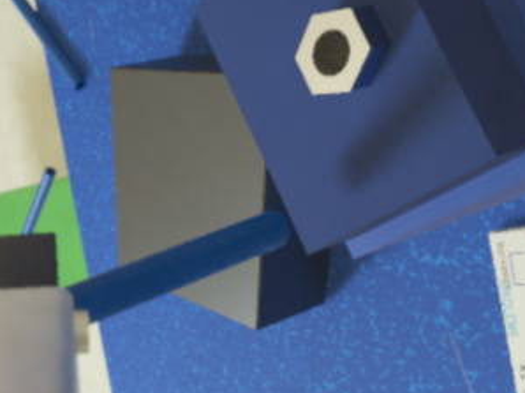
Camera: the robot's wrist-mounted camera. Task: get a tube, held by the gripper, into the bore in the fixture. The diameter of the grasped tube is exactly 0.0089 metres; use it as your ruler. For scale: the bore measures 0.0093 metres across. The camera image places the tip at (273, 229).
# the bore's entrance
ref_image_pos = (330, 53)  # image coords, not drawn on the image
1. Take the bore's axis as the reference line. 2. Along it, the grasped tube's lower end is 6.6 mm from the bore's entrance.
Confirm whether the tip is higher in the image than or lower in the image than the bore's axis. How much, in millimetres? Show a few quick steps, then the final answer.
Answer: Tip at (273, 229), bore at (330, 53)
Gap along the axis ≈ 6.6 mm
Pushed straight in, it lands at (293, 222)
Its miss has a component of 153.8 px toward the bottom of the picture
Scale that way ≈ 4.59 px/mm
Offset = 153.8 / 4.59 = 33.5 mm
=> Lower, 33.5 mm

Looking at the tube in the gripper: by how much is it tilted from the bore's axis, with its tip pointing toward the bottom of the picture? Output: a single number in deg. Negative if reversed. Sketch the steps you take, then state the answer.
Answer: Tip at (273, 229)
50 mm back along its center line: (110, 293)
If it were straight, that would be at (96, 286)
The difference has a component of 7.6 px toward the bottom of the picture
At about 4.88 px/mm, that's 7.6 / 4.88 = 1.6 mm
Its rear end leans asin(1.6 / 50) = 2° that way, so its tip points toward the top of the picture
=> -2

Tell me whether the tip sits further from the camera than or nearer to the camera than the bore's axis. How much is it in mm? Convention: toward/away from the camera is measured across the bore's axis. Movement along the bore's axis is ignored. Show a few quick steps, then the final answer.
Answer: Tip at (273, 229), bore at (330, 53)
Gap along the axis ≈ 6.6 mm
Pushed straight in, it lands at (293, 222)
Its miss has a component of 66.8 px further from the camera
Scale that way ≈ 3.77 px/mm
Offset = 66.8 / 3.77 = 17.7 mm
=> Further, 17.7 mm

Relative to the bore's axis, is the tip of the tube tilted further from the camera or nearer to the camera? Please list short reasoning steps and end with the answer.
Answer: If it were straight, the tube would be seen about 45° from end-on
It's seen about 41° from end-on
Its rear end leans 45 - 41 = 4° nearer to the camera, so its tip points further from the camera
=> Further

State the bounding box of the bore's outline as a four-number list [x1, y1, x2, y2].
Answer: [312, 28, 350, 77]

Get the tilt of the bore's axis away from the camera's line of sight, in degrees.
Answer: 39°

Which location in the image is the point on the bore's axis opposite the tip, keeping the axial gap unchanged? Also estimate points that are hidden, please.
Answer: (308, 57)
